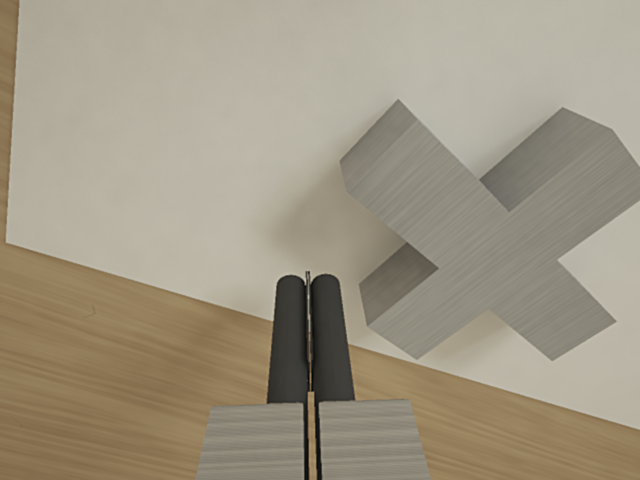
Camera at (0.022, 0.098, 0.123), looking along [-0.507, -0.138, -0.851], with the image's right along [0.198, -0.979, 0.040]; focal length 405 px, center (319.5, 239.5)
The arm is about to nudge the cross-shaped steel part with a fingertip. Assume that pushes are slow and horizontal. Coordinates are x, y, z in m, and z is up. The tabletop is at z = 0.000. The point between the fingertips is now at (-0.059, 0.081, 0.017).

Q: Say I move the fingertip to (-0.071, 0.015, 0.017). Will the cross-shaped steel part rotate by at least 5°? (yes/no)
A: yes

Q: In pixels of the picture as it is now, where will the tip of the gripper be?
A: (477, 335)

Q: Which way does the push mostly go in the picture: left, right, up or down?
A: right
